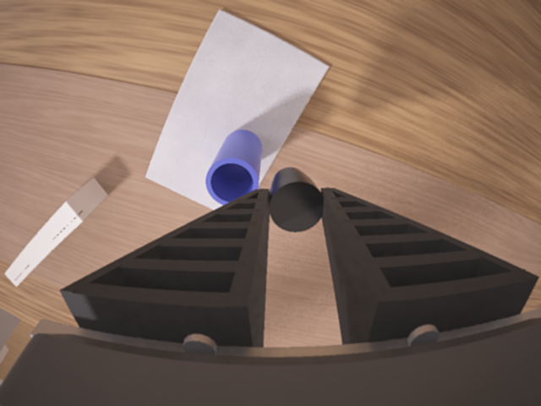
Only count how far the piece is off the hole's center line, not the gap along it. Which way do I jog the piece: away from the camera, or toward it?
away
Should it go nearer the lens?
No
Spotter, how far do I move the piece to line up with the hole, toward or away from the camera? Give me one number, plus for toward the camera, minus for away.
-4 mm
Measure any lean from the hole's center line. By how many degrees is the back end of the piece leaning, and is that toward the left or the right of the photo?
3°, toward the right.
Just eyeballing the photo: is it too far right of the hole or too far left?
It's too far right.
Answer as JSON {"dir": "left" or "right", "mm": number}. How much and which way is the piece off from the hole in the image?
{"dir": "right", "mm": 25}
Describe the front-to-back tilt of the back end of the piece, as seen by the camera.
Leaning toward the camera
